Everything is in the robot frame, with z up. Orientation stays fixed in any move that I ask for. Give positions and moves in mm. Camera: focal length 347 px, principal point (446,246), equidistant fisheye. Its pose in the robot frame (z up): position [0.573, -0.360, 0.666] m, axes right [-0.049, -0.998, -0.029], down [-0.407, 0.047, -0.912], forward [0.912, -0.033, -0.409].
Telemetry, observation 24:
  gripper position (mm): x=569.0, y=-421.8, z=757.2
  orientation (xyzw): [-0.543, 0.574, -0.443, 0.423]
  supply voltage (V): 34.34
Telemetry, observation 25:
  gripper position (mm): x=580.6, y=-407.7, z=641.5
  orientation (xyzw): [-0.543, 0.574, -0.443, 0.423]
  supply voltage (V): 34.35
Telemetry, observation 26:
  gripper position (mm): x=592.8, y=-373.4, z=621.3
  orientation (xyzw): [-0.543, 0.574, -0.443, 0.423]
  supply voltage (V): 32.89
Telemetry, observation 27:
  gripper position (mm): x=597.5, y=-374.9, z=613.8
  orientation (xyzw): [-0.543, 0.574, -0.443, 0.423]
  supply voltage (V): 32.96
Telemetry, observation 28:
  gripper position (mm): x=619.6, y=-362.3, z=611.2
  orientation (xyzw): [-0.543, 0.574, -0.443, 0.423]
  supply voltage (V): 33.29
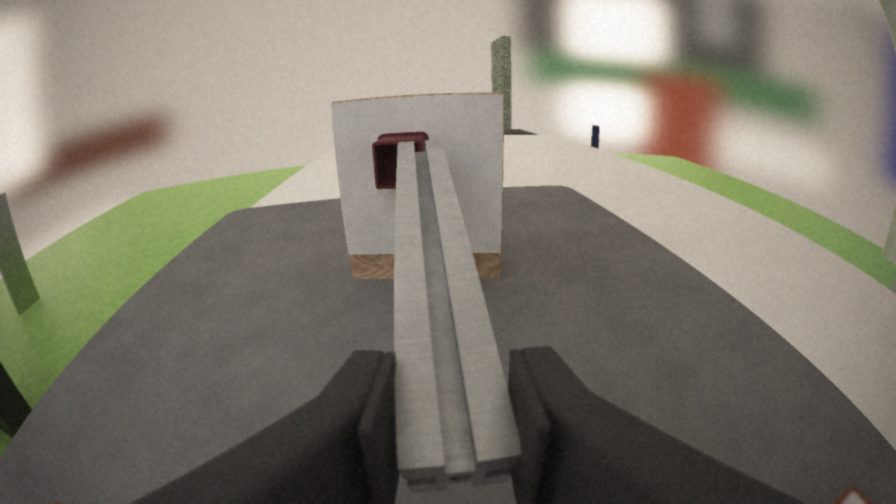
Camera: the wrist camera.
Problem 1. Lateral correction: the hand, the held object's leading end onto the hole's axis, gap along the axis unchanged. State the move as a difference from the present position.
x=1.0, y=12.1, z=-2.6
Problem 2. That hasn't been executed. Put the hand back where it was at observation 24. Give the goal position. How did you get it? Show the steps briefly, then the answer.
Now at x=619.6, y=-362.3, z=611.2
Move by x=-50.6, y=-59.5, z=146.0
x: 619.6 - 50.6 = 569.0
y: -362.3 - 59.5 = -421.8
z: 611.2 + 146.0 = 757.2
Final answer: x=569.0, y=-421.8, z=757.2
